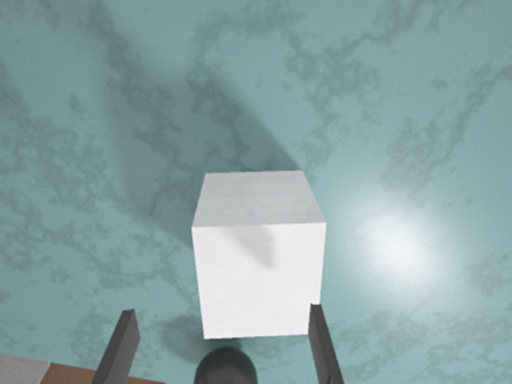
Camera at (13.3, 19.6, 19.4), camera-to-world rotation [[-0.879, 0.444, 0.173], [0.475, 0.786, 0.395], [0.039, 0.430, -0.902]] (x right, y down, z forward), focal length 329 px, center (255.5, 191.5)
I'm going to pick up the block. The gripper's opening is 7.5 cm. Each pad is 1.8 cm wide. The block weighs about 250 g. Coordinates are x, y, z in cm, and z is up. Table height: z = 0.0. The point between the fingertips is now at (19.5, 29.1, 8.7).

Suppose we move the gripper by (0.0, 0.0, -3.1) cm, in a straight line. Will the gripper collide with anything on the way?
Yes

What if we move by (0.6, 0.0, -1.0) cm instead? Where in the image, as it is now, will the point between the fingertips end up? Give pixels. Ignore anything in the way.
(213, 309)

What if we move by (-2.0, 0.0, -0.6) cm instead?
(262, 293)

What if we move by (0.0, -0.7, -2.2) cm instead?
(218, 276)

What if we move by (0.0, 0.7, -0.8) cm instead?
(231, 316)

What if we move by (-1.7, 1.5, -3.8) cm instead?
(268, 271)

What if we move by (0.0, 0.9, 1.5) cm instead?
(233, 362)

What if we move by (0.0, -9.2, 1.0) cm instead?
(67, 155)
